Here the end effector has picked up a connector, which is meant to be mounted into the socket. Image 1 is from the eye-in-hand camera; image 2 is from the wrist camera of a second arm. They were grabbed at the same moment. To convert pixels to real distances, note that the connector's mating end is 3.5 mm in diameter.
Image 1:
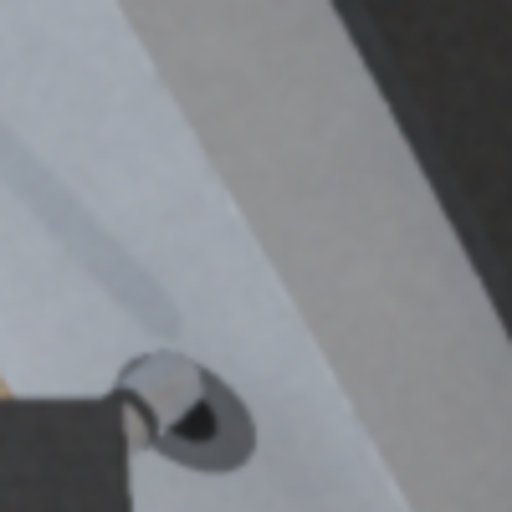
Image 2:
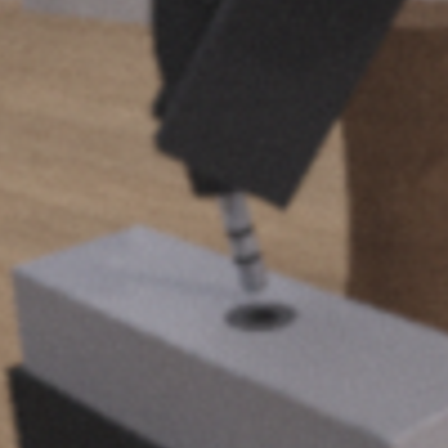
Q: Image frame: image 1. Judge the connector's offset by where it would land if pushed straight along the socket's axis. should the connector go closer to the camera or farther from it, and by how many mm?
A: farther from the camera, 4.7 mm
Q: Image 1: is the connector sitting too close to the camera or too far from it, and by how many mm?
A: too close to the camera, 4.7 mm
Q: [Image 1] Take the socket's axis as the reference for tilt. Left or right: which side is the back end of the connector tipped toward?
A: Left
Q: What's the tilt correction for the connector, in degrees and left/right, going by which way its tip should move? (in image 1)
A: 11° left
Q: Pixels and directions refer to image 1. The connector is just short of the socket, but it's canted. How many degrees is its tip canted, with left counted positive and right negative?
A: -11°
